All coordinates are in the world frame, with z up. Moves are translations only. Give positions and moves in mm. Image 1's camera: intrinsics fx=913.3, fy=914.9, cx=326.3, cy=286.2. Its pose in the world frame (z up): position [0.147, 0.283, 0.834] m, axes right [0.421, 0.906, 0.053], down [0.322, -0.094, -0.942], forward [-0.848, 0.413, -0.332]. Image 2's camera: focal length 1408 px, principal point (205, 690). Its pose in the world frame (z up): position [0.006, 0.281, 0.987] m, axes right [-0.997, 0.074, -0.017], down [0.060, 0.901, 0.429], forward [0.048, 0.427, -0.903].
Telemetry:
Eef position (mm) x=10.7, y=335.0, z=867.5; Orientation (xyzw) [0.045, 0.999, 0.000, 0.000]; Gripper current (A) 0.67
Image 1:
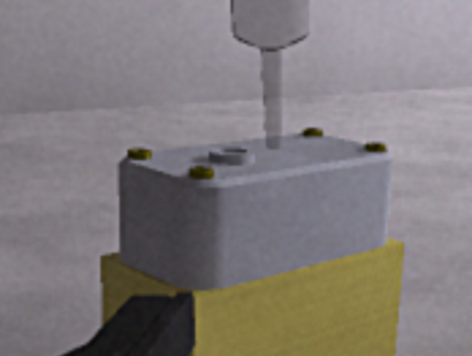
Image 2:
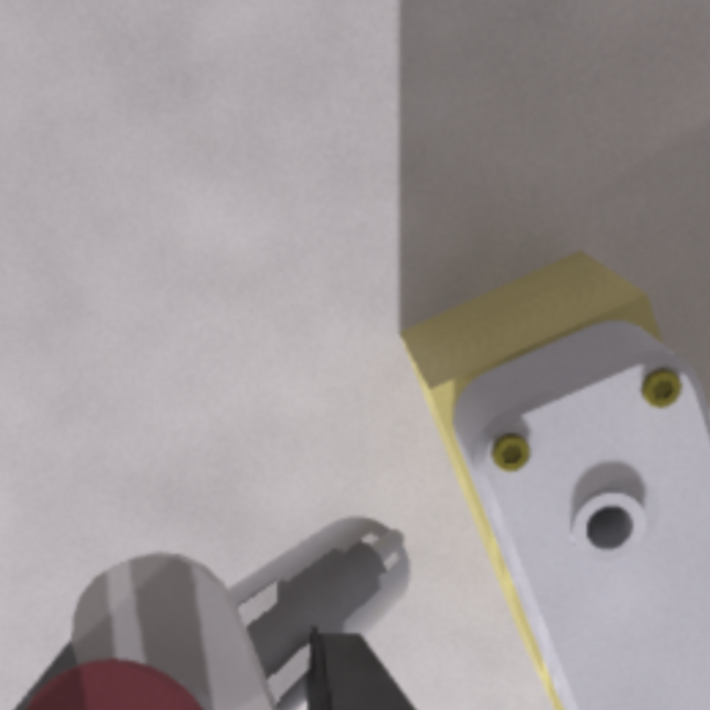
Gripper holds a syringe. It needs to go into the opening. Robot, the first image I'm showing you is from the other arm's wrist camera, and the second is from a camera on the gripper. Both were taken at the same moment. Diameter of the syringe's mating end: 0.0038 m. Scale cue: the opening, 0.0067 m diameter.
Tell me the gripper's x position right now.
10.7
